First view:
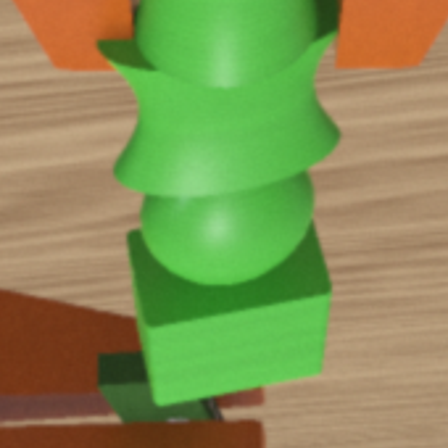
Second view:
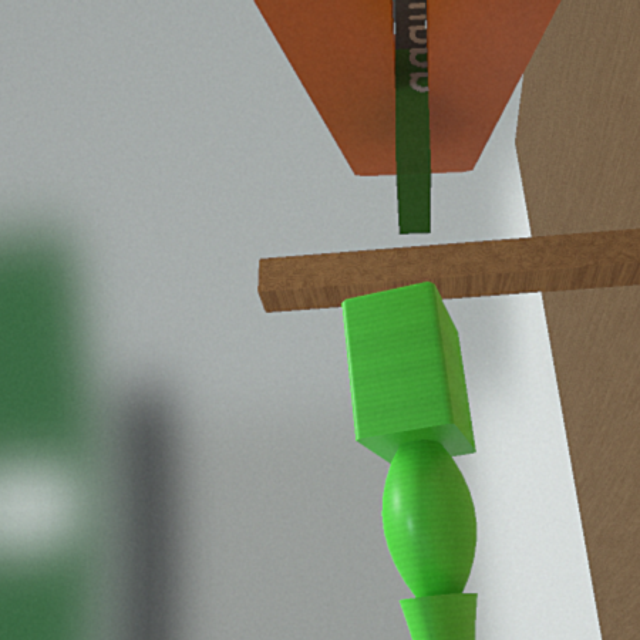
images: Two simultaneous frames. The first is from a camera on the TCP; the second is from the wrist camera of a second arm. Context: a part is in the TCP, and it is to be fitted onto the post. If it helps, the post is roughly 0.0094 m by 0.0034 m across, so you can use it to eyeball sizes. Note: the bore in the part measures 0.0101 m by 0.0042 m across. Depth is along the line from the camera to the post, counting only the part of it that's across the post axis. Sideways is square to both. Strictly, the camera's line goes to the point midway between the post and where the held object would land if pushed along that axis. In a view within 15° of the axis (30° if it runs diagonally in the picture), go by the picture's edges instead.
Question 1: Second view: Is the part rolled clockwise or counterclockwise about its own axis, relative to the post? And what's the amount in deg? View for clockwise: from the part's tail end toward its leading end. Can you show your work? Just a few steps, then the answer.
Across its leading end, its midline runs from (361, 325) to (447, 307)
Matched to the post, that would run from (359, 321) to (447, 311)
So it's rolled about 12° counterclockwise
So: counterclockwise, 12°

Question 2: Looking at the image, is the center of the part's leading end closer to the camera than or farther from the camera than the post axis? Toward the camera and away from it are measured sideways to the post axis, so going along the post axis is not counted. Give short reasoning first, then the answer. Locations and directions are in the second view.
The second view: leading end at (403, 316), post at (414, 205)
The first view: leading end at (228, 345), post at (143, 366)
Let g be the gap along the axis, d the offset away from the second view's camera, and s the offset to the right in the second view
s ≈ -1.3 mm
In the second view it looks 11.7 mm out along the axis: 0.77 g + 0.63 d + 0.01 s = 11.7
In the first view it looks 7.7 mm across the axis (right is positive): 0.87 d + 0.49 s = 7.7
Solving: g = 7.4 mm, d = 9.6 mm
So: farther

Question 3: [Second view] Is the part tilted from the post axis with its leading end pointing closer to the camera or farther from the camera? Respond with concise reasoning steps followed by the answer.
If it were straight, the part would be seen about 59° from end-on
It's seen about 68° from end-on
Its tail end leans 68 - 59 = 9° farther from the camera, so its leading end points closer to the camera
So: closer
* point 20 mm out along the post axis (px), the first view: (93, 281)
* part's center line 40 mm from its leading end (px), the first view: (226, 56)
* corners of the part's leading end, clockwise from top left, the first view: (135, 317), (299, 285), (323, 375), (155, 408)
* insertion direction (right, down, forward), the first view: [0.19, 0.33, 0.93]
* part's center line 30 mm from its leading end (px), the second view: (440, 600)
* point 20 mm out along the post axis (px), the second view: (418, 381)
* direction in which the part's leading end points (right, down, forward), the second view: [-0.10, -0.95, 0.30]
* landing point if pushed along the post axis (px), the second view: (403, 261)
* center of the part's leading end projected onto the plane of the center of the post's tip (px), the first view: (240, 374)

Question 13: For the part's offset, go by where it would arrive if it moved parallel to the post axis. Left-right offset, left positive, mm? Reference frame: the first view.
-8.1 mm

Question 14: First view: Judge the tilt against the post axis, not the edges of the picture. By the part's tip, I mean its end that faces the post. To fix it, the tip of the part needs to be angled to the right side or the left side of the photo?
It needs to be angled to the right side.

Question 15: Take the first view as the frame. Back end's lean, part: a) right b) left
a
